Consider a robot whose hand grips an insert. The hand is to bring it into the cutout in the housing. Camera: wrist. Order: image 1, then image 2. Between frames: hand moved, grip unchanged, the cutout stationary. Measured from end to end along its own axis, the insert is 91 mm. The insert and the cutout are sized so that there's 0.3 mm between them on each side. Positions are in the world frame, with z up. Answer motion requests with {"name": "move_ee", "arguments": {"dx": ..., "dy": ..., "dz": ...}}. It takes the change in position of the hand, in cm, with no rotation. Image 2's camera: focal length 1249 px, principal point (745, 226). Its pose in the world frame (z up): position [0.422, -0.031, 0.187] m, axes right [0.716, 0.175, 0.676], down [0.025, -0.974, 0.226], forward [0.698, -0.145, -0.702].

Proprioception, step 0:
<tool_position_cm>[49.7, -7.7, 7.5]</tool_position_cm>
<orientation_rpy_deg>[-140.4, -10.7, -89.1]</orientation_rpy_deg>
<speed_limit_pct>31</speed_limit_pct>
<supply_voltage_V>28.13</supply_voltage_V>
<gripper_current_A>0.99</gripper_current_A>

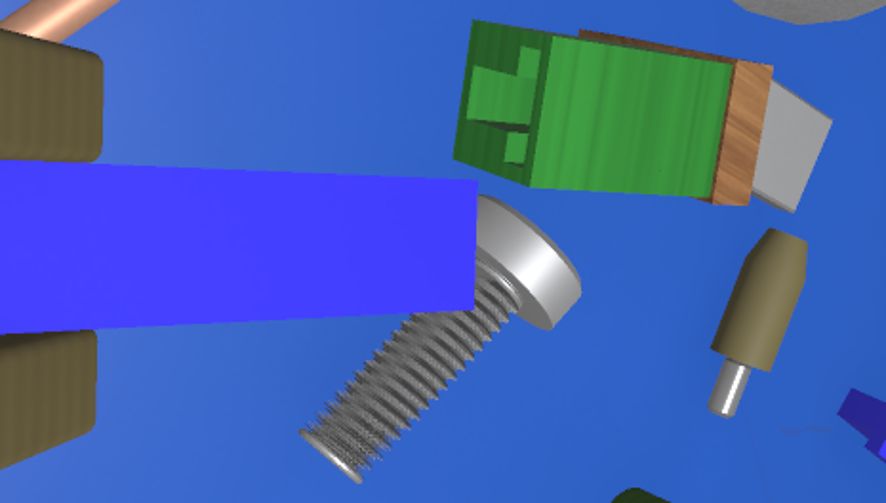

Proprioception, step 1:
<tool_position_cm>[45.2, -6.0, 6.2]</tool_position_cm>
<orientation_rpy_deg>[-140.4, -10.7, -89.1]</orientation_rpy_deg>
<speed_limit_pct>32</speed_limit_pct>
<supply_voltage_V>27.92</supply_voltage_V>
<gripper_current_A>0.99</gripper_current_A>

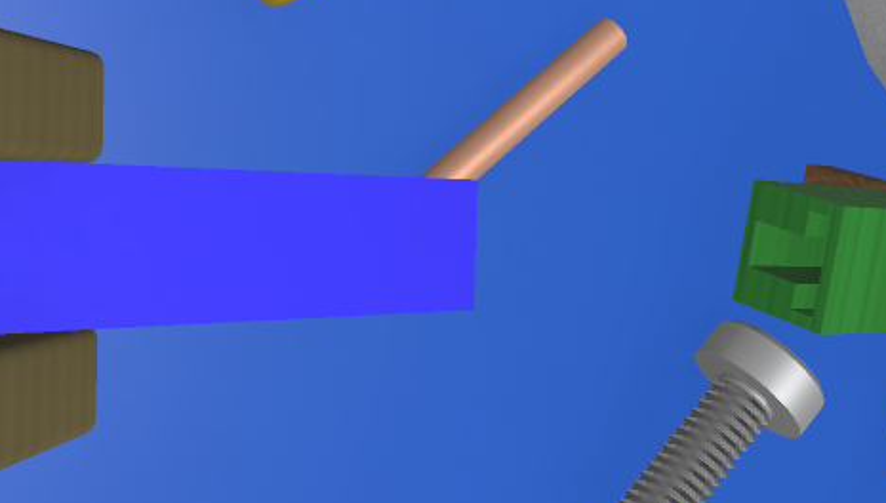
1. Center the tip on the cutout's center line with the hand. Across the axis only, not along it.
{"name": "move_ee", "arguments": {"dx": 0.0, "dy": -0.2, "dz": -0.2}}

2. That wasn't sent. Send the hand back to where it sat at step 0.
{"name": "move_ee", "arguments": {"dx": 4.5, "dy": -1.7, "dz": 1.3}}
